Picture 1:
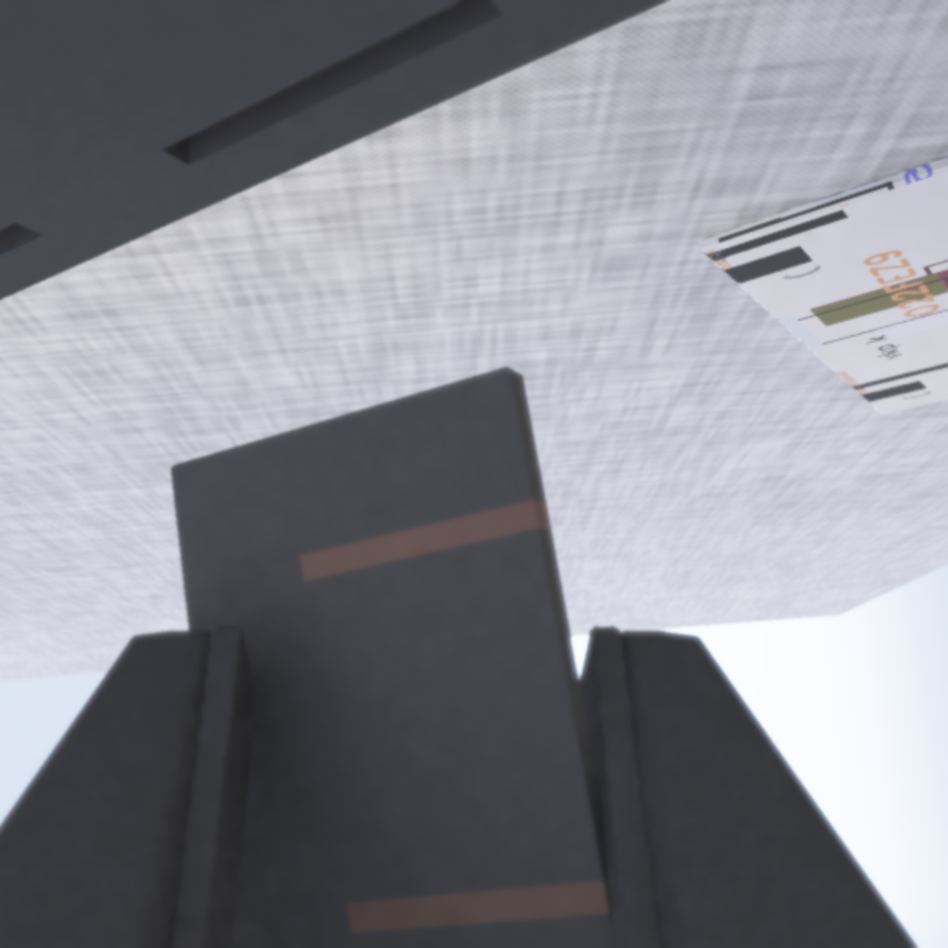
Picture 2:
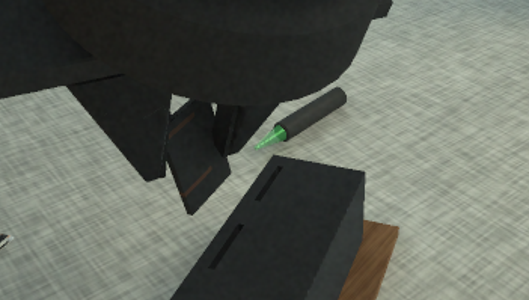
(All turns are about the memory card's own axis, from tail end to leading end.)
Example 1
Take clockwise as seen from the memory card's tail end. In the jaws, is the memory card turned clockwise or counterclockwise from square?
counterclockwise
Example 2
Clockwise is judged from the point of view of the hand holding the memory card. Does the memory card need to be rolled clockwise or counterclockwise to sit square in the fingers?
clockwise
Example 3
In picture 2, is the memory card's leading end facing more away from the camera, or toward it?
away
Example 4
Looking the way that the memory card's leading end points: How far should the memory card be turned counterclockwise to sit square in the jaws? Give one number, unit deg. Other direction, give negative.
-27
